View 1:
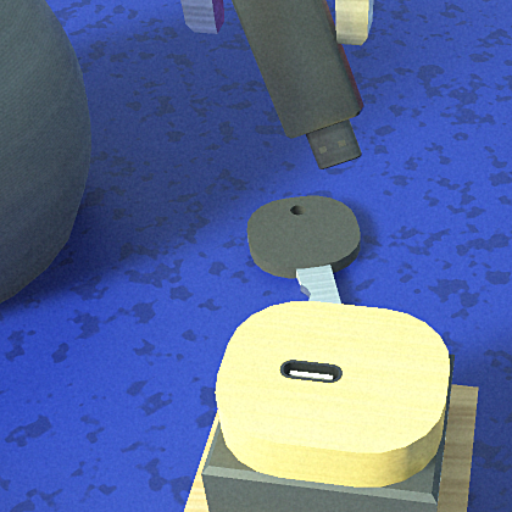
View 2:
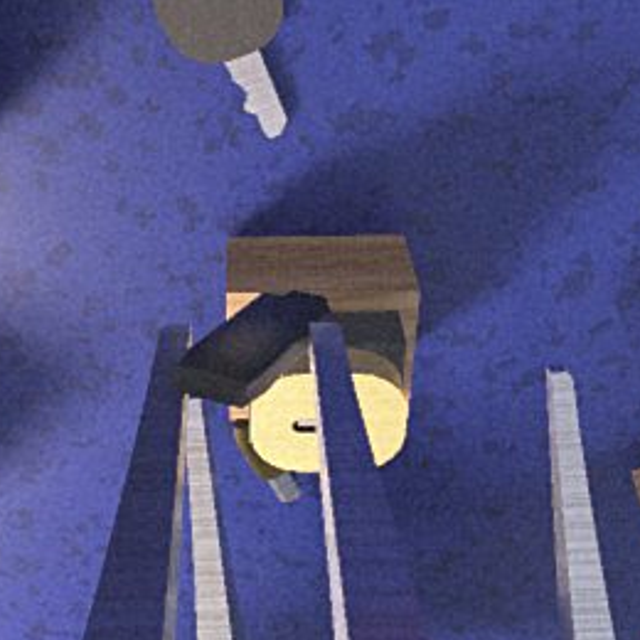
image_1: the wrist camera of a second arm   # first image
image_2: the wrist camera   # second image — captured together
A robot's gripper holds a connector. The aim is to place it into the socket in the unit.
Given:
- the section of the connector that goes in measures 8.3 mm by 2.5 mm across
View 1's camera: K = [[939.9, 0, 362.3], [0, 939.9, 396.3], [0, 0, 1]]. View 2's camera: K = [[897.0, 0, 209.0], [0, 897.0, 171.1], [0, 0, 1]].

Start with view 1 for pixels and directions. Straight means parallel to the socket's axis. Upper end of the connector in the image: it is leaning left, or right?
left

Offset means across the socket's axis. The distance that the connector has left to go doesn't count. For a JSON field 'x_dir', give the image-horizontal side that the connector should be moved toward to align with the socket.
left

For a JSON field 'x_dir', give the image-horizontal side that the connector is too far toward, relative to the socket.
right

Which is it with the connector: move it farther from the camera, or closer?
Move it closer to the camera, 42.4 mm.

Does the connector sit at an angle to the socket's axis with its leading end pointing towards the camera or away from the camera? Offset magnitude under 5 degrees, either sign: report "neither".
towards
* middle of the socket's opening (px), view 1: (311, 371)
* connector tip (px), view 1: (340, 162)
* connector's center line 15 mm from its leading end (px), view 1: (309, 79)
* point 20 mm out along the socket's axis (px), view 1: (305, 271)
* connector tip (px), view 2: (308, 298)
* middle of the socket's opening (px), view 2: (312, 426)
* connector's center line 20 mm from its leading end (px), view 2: (268, 333)
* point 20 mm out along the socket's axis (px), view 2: (319, 498)
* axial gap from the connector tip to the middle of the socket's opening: 8.4 mm
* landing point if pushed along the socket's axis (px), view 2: (305, 273)
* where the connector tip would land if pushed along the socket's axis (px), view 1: (341, 201)

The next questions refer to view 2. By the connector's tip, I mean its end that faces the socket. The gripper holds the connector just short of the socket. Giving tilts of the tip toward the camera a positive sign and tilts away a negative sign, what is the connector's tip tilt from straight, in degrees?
-21°

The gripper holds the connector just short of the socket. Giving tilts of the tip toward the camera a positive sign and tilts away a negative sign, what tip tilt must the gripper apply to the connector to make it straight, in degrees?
+21°

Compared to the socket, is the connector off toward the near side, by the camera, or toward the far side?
Toward the near side, 42.8 mm.

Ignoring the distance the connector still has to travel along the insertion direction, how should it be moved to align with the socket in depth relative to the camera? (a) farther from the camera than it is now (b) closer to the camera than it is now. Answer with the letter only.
a
